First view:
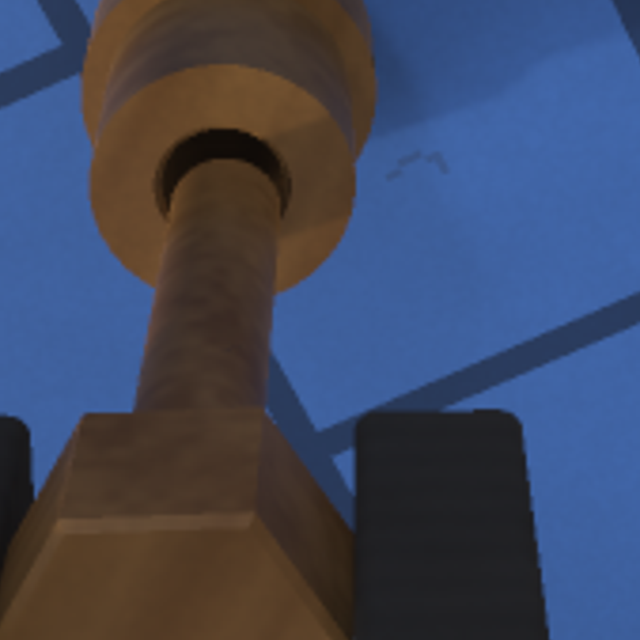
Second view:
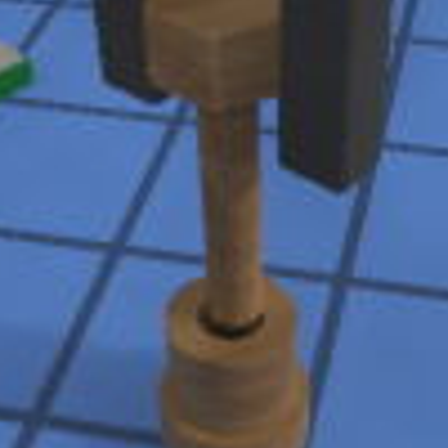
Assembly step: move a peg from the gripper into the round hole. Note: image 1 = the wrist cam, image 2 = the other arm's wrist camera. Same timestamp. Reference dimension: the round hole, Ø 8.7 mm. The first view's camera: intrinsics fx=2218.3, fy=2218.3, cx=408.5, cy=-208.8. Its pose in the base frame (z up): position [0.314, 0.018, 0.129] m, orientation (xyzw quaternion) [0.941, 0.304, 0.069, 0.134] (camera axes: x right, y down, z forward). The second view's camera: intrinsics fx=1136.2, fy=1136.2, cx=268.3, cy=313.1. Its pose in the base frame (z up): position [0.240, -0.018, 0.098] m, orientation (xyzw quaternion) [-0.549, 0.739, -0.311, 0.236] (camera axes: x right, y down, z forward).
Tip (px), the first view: (226, 209)
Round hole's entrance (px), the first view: (222, 187)
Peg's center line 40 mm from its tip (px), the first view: (182, 539)
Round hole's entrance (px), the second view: (230, 315)
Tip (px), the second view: (235, 306)
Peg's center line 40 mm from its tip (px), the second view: (226, 68)
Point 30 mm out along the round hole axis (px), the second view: (223, 141)
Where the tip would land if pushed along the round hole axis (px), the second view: (235, 309)
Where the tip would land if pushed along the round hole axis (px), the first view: (226, 205)
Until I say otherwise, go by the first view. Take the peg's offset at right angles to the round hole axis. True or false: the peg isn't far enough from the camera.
False
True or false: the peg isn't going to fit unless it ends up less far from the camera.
True
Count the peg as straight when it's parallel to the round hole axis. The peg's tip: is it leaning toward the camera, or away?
away
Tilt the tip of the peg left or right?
Left
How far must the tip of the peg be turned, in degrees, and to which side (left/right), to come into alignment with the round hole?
2 degrees, left
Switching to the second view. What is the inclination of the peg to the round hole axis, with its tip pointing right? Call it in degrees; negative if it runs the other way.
0
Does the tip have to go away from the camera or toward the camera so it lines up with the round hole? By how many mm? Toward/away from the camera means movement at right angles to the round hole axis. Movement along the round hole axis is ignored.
Toward, 1.3 mm
